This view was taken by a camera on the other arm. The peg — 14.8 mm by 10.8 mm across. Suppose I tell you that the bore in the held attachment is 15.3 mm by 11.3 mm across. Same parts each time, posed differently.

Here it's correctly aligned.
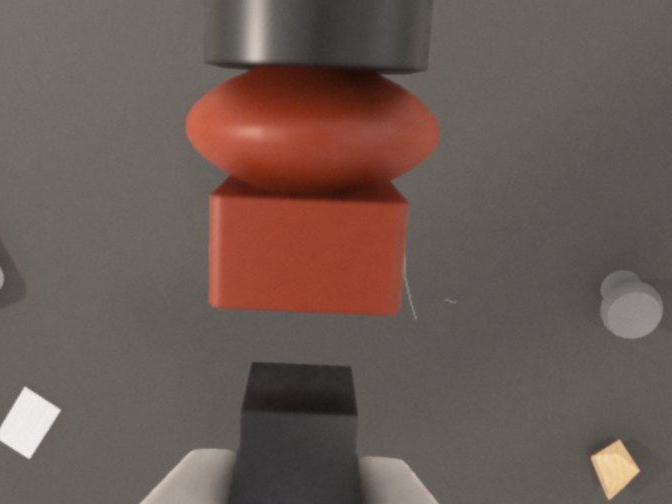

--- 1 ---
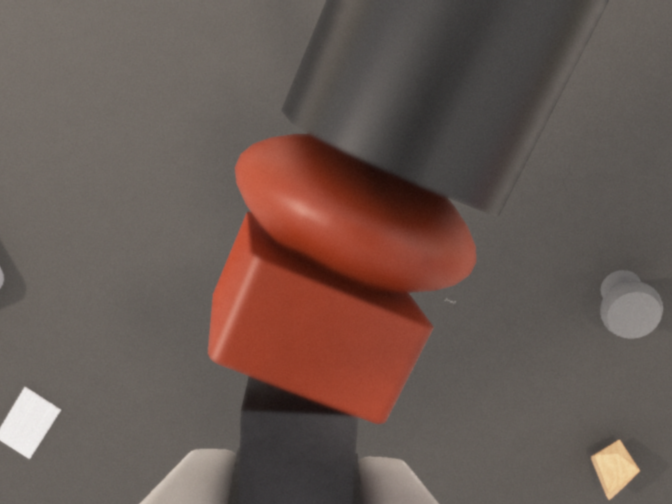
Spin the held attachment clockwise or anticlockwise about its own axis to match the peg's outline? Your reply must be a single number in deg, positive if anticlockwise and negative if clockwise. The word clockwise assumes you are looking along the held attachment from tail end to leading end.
-6
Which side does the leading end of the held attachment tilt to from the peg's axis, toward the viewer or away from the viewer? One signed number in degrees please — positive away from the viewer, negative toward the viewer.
0
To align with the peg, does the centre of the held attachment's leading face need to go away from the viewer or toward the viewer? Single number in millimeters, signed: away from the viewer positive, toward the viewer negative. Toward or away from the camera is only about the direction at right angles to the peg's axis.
3.2
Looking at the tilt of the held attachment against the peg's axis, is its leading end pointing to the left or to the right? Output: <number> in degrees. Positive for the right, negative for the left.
-21
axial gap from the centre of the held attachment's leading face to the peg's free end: 4.4 mm

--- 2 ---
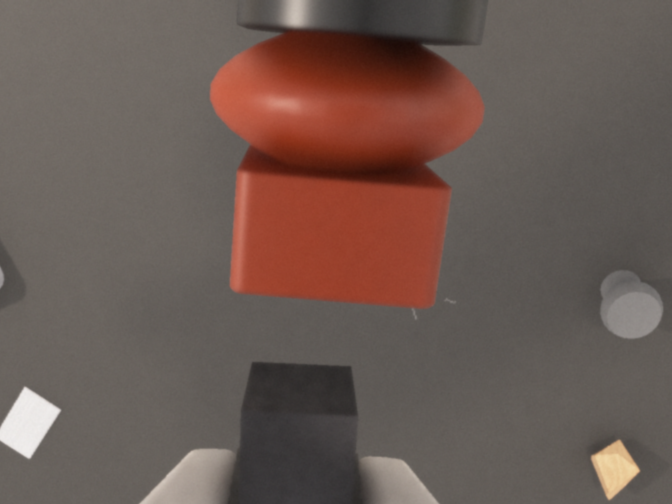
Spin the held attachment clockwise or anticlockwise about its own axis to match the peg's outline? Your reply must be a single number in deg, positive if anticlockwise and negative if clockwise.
-1
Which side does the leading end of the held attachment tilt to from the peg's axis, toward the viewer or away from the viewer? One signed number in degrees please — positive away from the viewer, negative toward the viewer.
2
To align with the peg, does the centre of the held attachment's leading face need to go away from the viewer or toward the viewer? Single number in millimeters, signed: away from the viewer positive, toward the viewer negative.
4.3
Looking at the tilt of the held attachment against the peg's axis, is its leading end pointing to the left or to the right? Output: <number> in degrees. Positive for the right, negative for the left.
-3
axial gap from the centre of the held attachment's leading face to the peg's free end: 12.8 mm

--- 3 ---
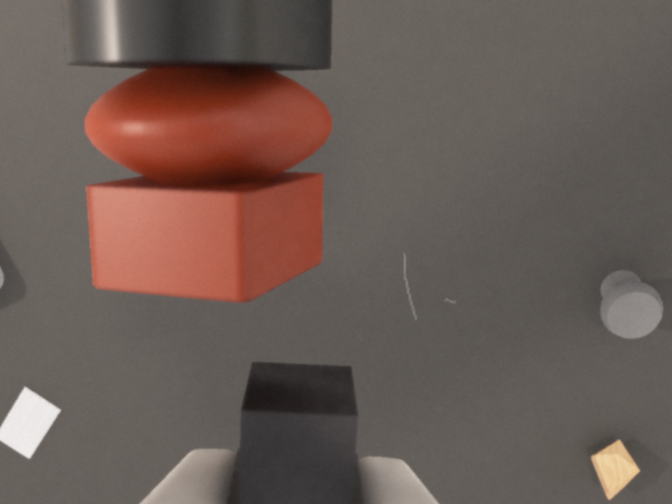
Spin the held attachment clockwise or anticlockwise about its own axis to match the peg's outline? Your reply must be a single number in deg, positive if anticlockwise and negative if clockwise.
20
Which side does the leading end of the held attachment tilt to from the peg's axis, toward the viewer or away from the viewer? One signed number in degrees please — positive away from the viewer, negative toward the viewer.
0
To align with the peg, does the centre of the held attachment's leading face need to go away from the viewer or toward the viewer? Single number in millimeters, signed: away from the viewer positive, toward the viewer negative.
-4.4
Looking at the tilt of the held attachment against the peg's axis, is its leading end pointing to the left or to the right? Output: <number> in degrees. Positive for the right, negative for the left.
2
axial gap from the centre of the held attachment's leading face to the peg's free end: 10.2 mm

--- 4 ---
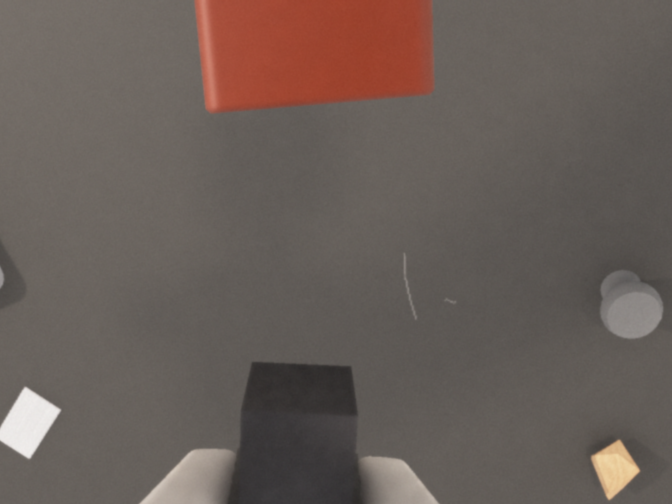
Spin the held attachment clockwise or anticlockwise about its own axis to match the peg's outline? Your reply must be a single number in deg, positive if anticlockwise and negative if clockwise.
1
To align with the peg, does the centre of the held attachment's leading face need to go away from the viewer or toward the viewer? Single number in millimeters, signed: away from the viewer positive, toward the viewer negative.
6.9
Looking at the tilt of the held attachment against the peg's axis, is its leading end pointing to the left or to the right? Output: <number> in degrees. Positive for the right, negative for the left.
7
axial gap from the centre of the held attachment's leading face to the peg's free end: 27.4 mm

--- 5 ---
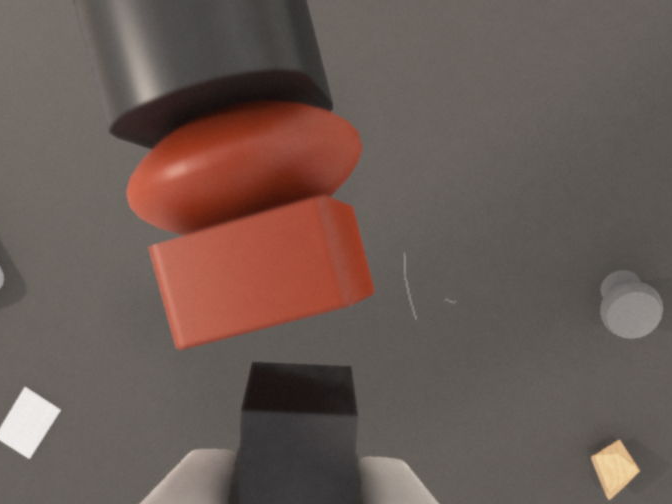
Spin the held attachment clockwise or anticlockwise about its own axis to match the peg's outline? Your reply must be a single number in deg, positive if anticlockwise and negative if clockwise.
9
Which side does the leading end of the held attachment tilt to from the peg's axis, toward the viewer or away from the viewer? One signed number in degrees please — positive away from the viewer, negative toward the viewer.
-13
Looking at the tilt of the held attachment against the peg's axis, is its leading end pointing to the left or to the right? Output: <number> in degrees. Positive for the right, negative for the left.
17
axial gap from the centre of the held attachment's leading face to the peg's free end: 6.9 mm

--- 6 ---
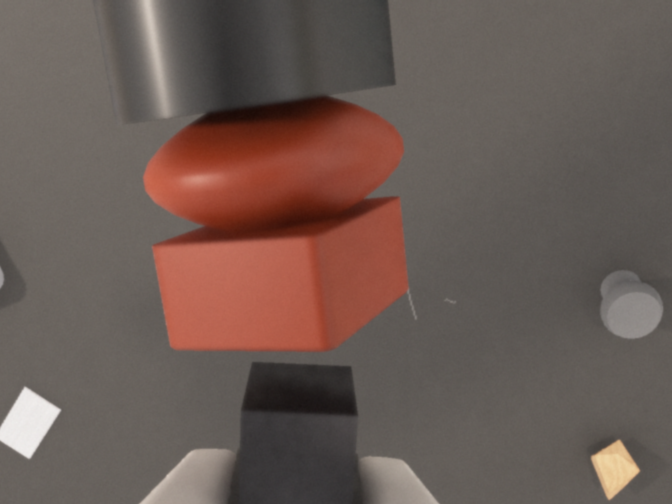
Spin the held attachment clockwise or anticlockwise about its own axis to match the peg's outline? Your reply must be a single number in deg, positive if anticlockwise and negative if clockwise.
24
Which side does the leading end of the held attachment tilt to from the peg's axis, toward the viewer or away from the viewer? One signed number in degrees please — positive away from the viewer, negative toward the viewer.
0
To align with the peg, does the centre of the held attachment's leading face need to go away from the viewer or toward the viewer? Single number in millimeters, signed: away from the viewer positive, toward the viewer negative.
1.6
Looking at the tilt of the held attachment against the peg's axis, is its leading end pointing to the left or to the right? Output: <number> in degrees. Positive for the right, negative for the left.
10
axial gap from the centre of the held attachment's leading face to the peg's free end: 7.5 mm

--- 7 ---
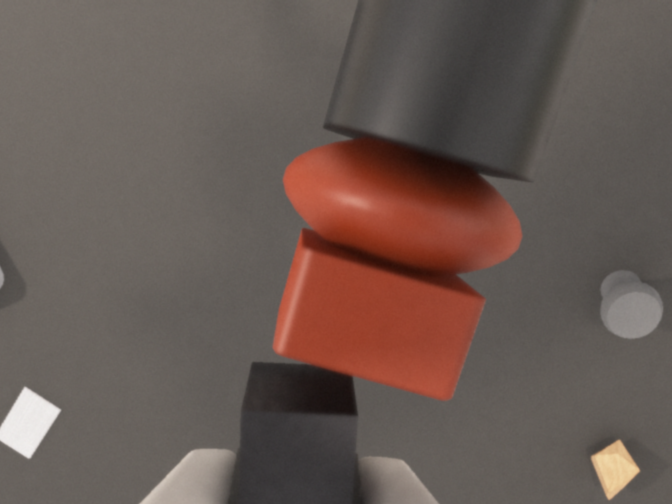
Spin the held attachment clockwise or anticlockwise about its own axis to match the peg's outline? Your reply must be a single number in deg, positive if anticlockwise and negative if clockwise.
0
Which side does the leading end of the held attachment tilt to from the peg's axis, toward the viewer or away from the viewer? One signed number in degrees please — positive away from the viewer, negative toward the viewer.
-4
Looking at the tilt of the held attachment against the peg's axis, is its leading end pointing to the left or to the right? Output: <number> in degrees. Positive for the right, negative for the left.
-13
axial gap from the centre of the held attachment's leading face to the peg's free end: 3.8 mm
